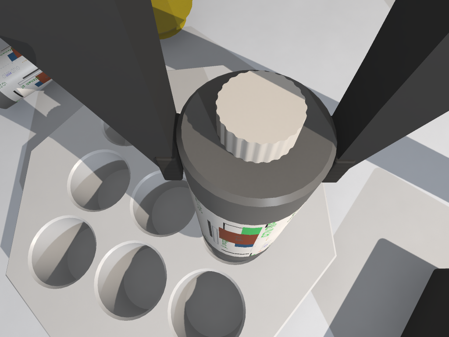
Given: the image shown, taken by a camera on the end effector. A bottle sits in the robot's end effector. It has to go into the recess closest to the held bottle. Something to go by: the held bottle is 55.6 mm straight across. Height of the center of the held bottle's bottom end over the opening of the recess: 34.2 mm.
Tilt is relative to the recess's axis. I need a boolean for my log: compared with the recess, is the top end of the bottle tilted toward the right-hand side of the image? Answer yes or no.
yes
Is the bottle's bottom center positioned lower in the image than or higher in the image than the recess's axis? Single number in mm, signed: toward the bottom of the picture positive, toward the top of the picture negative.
0.6
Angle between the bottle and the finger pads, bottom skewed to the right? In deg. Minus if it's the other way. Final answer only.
0.0
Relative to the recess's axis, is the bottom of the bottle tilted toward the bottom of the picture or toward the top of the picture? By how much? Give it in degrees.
down, 5.8°
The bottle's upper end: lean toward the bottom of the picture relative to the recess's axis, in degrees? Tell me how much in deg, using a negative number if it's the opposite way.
-5.8
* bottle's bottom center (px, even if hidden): (238, 220)
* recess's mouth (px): (234, 226)
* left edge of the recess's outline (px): (201, 227)
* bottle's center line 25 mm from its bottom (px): (240, 210)
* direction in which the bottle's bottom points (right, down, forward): [-0.02, 0.44, 0.90]
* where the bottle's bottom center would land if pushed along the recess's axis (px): (241, 227)
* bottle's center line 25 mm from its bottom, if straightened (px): (236, 214)
